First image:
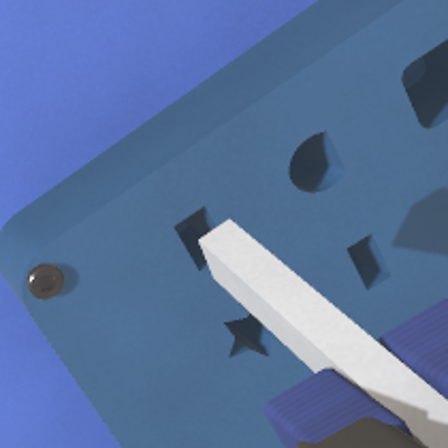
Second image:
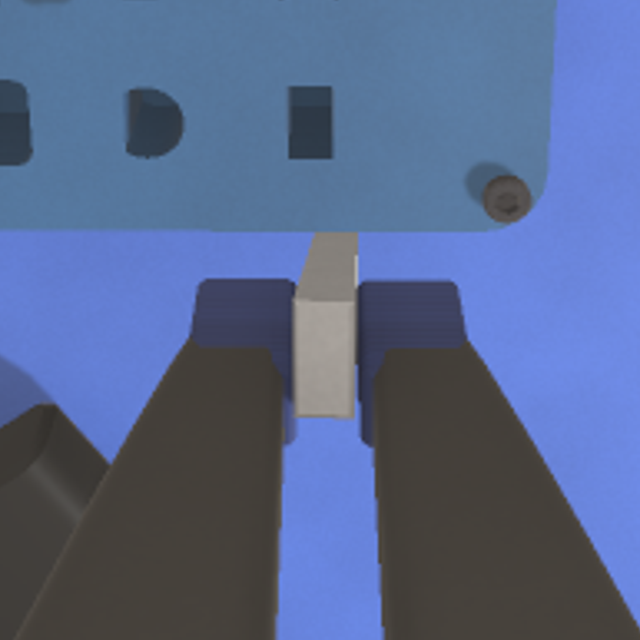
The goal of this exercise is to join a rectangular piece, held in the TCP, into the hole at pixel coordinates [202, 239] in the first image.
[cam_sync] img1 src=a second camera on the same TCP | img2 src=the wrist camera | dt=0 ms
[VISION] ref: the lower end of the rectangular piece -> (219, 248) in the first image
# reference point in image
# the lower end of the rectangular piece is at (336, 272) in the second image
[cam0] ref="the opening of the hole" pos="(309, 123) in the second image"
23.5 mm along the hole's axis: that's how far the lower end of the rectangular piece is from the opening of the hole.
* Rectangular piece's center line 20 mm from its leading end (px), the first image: (305, 323)
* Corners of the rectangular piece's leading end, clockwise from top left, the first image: (196, 238), (228, 217), (242, 256), (212, 276)
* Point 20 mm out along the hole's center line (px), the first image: (254, 273)
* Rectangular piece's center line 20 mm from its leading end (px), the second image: (332, 300)
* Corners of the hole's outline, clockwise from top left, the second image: (286, 86), (332, 86), (332, 159), (287, 159)
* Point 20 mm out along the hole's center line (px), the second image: (308, 189)
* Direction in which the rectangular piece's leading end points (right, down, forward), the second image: [0.10, 0.05, 0.99]
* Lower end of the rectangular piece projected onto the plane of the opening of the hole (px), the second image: (335, 185)
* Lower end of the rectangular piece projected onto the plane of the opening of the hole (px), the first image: (161, 210)
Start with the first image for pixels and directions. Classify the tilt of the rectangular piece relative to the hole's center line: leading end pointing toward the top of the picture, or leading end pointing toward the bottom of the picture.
Up
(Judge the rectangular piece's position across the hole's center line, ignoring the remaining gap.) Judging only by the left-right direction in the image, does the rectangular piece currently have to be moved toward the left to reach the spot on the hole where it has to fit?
No
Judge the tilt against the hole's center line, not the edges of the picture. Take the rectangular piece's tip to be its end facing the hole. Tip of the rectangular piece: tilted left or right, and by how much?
Left by 14°
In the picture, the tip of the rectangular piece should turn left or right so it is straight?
right
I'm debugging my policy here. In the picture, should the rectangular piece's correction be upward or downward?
Downward
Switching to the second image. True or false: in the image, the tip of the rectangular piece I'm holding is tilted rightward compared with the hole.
True
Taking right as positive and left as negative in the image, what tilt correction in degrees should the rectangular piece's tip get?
-2°
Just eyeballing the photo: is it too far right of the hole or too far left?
It's too far right.
